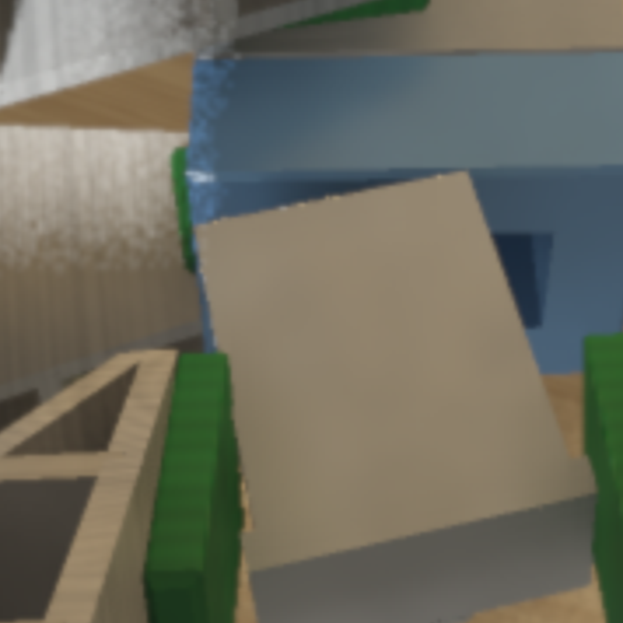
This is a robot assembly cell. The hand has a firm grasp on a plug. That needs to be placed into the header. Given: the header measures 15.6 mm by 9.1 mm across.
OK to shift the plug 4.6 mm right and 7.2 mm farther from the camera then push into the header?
Not yet. Swing the plug's back end 11 deg left, pivoting on its leading end. Roll it 3 deg clockwise, as seen from its back end. Then make that move, and slide it straight in.
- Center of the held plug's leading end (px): (334, 243)
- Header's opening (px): (417, 283)
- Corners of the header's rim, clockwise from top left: (283, 236), (554, 232), (542, 327), (288, 332)
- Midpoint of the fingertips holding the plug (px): (409, 426)
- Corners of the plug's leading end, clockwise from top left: (192, 221), (465, 166), (465, 263), (210, 316)
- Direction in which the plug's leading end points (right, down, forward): [-0.22, -0.70, 0.68]
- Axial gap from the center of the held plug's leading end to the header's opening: 2.6 mm
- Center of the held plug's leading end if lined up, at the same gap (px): (419, 319)
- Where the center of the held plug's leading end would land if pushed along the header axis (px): (334, 207)
